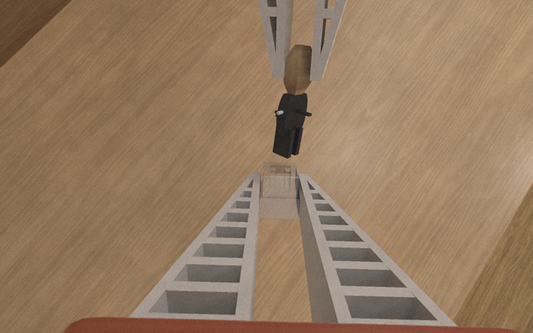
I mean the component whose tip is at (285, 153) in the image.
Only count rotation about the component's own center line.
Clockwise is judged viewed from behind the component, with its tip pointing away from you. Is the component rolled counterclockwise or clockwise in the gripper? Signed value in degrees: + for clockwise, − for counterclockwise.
27
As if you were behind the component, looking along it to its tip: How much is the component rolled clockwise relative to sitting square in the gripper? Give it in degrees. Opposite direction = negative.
27
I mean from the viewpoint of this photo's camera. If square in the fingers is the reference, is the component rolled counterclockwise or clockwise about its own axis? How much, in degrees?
27° clockwise
